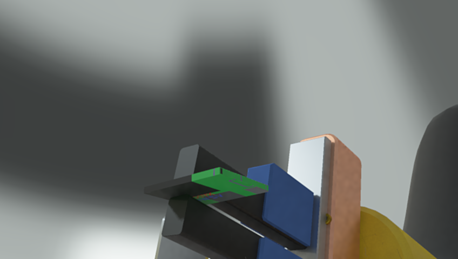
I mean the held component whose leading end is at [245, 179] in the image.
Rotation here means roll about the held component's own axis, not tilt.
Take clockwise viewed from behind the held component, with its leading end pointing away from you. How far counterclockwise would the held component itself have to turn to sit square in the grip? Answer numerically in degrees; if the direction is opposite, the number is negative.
11
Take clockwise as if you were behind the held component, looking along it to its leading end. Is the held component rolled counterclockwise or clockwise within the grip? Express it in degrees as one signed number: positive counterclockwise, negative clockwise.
-11
